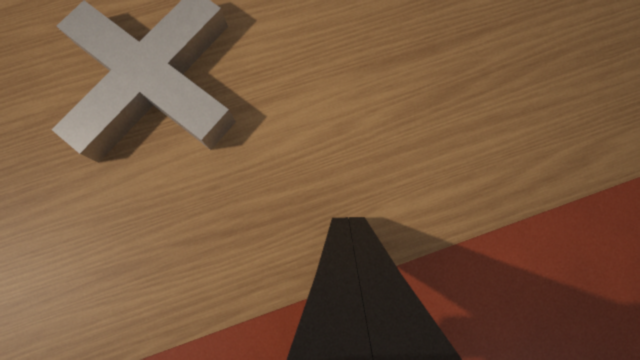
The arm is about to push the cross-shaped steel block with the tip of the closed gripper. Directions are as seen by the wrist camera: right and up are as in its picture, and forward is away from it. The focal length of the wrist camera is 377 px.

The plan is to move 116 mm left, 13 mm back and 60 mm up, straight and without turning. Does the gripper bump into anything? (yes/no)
no
